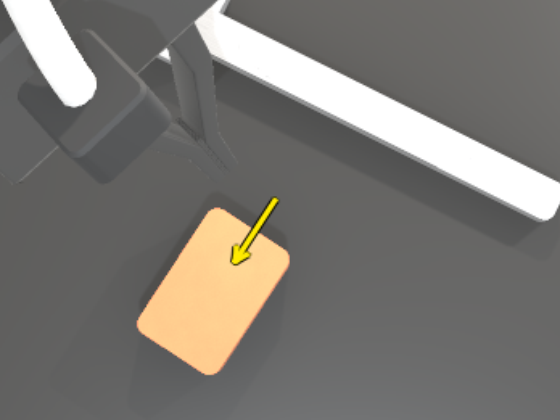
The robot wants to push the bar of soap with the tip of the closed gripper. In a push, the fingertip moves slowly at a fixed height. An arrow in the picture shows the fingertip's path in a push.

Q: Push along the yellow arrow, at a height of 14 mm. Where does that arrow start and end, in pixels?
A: From [275, 200] to [234, 261]

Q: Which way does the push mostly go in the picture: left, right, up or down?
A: down

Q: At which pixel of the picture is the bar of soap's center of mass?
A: [214, 292]

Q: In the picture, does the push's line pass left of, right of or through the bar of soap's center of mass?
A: Through it

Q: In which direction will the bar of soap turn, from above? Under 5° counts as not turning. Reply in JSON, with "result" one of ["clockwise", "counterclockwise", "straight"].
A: {"result": "straight"}
